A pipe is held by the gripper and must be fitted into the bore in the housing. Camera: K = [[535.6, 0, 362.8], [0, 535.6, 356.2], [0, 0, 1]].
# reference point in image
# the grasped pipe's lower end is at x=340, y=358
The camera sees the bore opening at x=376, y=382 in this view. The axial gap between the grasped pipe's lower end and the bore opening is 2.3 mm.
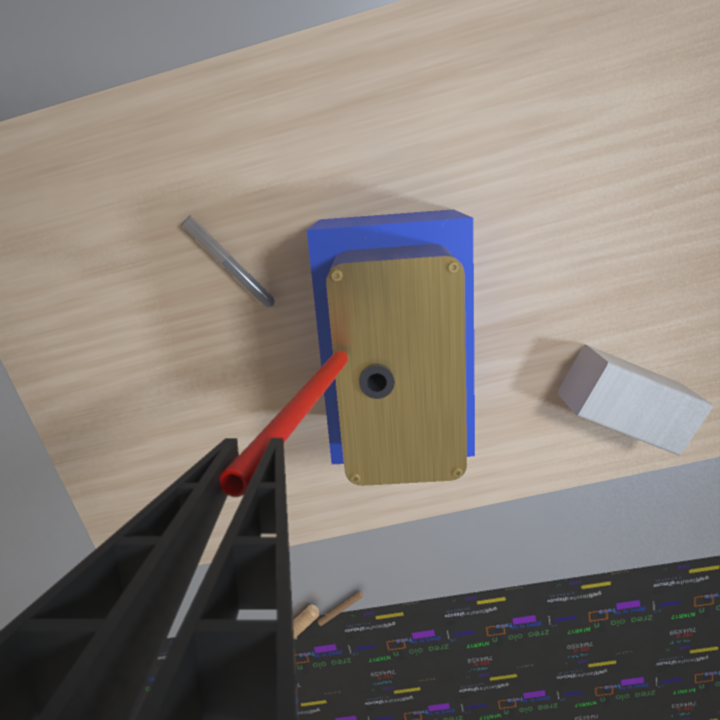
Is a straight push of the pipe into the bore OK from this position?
Not yet. Tilt the pipe's back end 9.0 deg to the right and 4.2 deg further from the camera, pivoting on its tip. Move the pipe 19.4 mm to the right and 12.8 mm further from the camera. Then guide it straight in.
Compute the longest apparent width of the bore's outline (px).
20 px
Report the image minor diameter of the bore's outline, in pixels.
19 px
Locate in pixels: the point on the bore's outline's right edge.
x=387, y=383
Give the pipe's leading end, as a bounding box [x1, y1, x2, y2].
[332, 350, 348, 365]
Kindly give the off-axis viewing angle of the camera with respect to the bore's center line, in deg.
21.6 deg
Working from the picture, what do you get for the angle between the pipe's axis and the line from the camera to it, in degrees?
18.6 deg
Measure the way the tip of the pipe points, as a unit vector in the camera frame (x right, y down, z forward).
[0.17, -0.24, 0.96]
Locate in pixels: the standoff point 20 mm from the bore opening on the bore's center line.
x=377, y=397
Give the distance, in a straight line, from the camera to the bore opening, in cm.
27.7 cm
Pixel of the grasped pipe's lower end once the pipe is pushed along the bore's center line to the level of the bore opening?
x=340, y=356
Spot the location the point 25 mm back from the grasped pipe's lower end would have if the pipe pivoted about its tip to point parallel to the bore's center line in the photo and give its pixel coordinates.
x=337, y=376
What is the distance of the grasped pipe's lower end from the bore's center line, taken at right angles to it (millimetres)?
23.2 mm
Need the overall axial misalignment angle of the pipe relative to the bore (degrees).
9.9 deg
